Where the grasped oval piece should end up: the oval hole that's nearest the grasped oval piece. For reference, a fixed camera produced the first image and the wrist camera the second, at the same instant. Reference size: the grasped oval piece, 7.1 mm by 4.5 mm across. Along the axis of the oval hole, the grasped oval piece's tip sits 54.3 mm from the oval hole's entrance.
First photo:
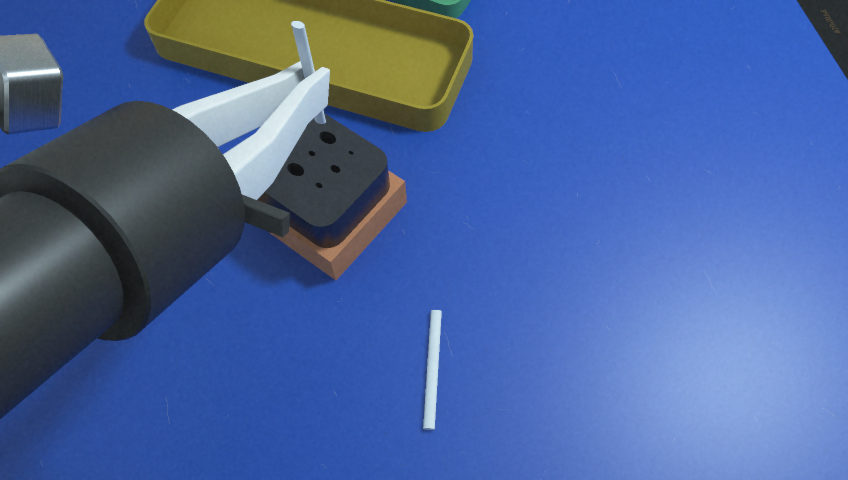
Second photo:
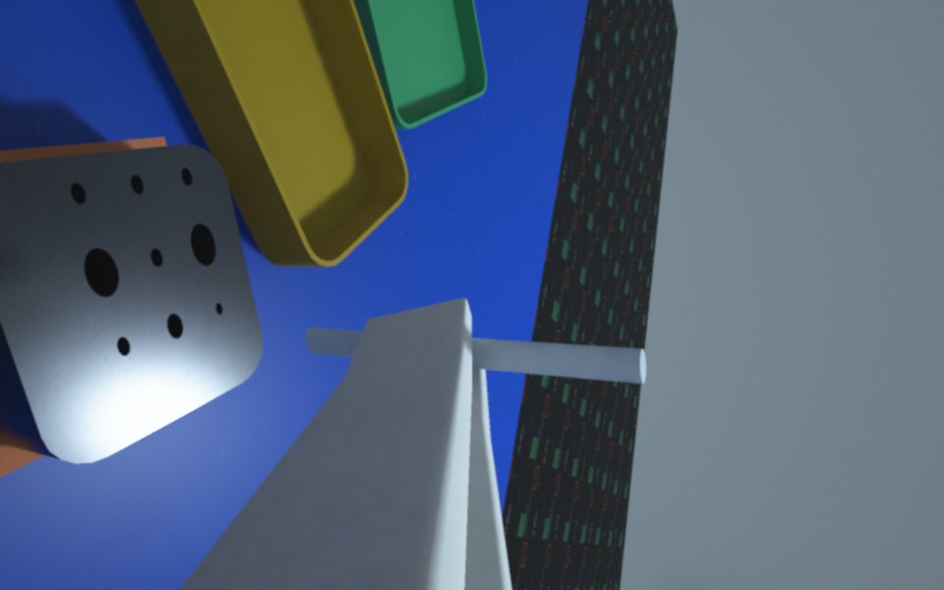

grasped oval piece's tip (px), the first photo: [320, 120]
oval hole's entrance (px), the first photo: [335, 168]
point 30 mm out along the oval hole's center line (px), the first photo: [329, 141]
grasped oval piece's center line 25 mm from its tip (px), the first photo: [313, 93]
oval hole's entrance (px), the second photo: [175, 326]
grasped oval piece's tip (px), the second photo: [313, 341]
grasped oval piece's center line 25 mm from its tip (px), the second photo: [399, 347]
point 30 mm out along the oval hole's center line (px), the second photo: [250, 331]
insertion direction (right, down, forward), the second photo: [-0.89, -0.02, 0.46]
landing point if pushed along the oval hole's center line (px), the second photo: [166, 329]
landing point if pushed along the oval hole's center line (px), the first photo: [332, 171]

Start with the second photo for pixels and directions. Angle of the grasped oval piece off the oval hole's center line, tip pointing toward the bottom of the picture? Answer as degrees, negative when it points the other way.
0

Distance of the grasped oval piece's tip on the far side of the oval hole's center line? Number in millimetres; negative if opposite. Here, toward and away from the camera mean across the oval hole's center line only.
-2.7

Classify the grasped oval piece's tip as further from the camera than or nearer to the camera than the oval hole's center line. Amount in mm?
2.7 mm nearer

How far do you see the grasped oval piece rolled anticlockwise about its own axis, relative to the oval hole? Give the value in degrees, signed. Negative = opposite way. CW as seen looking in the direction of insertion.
+13

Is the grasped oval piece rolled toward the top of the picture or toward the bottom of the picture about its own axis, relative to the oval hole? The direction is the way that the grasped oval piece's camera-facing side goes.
down

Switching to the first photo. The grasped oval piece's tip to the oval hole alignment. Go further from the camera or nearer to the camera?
further
